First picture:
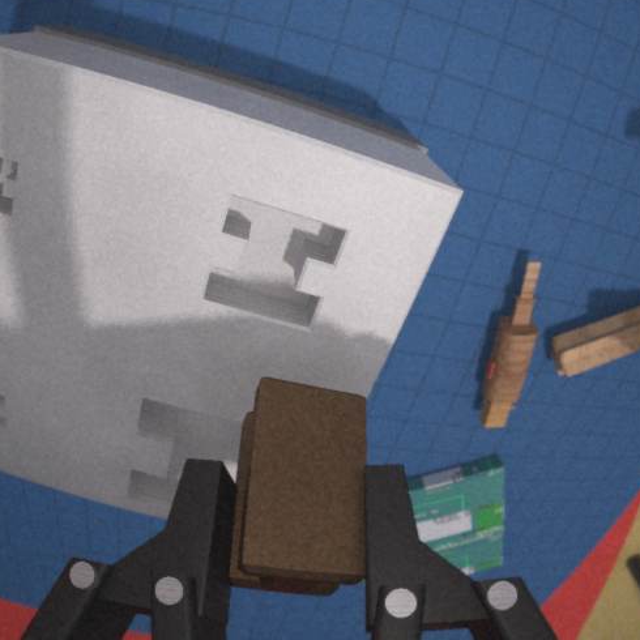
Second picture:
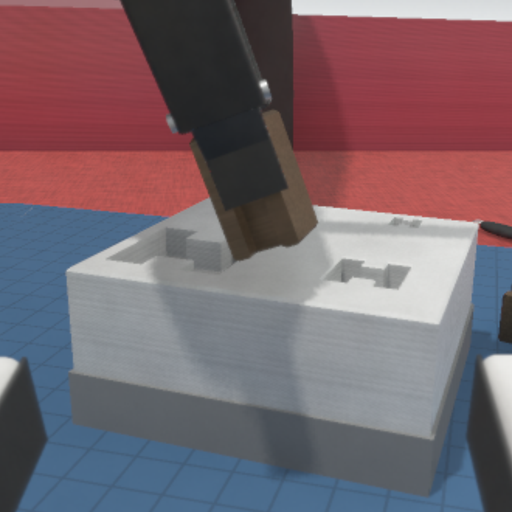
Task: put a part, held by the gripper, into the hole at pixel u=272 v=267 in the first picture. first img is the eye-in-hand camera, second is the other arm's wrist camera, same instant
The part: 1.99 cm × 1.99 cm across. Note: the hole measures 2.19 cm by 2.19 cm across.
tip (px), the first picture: (301, 407)
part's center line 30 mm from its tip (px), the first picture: (292, 555)
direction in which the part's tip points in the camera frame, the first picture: [-0.01, -0.70, 0.72]
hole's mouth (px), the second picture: (368, 271)
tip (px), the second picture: (278, 244)
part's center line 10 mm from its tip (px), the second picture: (266, 210)
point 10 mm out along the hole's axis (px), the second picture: (369, 239)
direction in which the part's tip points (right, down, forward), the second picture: [0.33, 0.92, 0.19]
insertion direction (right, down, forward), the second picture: [-0.03, 0.95, 0.30]
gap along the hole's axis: 9 mm
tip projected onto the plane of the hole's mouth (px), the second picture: (278, 275)
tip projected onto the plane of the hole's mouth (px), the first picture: (298, 378)
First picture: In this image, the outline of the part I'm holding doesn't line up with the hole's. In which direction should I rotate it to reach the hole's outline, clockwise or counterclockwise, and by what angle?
Clockwise, 2°.
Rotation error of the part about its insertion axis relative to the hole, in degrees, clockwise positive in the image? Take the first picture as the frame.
-2
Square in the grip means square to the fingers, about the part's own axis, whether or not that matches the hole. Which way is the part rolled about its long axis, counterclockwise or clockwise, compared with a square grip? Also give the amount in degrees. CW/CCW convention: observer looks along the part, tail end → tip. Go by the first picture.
clockwise, 20°
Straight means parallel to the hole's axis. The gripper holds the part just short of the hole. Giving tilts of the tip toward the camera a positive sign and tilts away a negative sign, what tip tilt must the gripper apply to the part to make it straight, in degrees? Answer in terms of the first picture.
-21°
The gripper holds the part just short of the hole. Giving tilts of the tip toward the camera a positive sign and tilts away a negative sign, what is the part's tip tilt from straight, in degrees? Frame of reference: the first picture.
+21°
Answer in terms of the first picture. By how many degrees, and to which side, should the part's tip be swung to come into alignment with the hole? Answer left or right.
6 degrees, left
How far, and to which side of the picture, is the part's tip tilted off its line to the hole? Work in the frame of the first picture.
6° to the right
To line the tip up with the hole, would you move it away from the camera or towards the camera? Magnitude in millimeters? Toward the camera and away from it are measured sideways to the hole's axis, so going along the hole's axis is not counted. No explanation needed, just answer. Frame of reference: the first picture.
towards, 26 mm
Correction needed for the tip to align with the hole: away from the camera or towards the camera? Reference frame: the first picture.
towards
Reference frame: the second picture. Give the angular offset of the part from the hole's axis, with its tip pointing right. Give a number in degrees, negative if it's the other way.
21
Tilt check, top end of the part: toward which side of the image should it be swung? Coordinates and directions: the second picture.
Right
